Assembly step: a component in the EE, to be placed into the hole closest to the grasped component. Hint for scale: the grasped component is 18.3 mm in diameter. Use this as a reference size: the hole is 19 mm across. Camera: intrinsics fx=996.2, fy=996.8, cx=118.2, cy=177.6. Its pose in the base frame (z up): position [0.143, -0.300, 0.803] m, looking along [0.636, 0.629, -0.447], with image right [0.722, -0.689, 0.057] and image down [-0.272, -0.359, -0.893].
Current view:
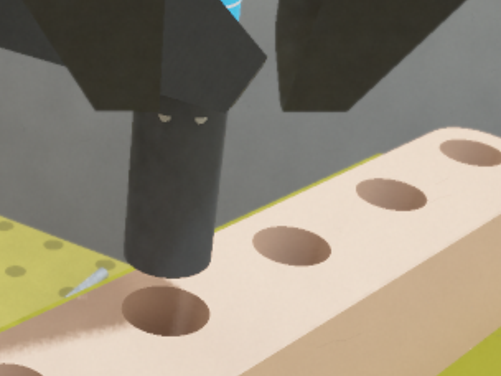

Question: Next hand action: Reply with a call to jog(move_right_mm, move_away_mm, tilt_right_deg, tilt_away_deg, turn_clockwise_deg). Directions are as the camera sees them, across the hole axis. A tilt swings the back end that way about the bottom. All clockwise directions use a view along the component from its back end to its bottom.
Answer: jog(0.8, -0.2, 0, 0, 0)

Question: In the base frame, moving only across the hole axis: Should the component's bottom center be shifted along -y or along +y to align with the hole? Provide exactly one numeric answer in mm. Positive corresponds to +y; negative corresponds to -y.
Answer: -1

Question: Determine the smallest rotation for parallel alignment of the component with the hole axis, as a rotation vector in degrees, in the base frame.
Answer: [0, 0, 0]

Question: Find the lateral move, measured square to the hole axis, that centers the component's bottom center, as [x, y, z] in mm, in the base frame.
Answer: [0.3, -0.8, 0.0]

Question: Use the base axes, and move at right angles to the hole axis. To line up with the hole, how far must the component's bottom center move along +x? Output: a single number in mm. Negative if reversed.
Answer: 0

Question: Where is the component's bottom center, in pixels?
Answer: (167, 256)

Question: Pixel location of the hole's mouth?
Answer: (165, 310)

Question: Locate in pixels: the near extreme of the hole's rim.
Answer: (163, 336)

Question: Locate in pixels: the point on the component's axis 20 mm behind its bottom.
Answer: (175, 169)

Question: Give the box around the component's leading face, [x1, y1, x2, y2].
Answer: [123, 234, 210, 280]

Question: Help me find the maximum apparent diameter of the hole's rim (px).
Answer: 89

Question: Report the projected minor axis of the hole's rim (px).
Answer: 50

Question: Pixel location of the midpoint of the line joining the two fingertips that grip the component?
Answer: (216, 58)

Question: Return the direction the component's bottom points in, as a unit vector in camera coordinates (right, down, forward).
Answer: [-0.06, 0.89, 0.45]

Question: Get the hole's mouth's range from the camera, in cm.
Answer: 21.5 cm

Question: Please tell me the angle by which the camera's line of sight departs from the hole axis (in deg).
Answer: 56

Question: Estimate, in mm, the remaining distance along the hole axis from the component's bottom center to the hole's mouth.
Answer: 13 mm

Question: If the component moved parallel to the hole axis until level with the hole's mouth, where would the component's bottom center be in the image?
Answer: (162, 309)

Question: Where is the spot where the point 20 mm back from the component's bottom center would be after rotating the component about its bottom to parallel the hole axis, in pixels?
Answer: (175, 169)

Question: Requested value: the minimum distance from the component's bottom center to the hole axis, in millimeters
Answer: 1
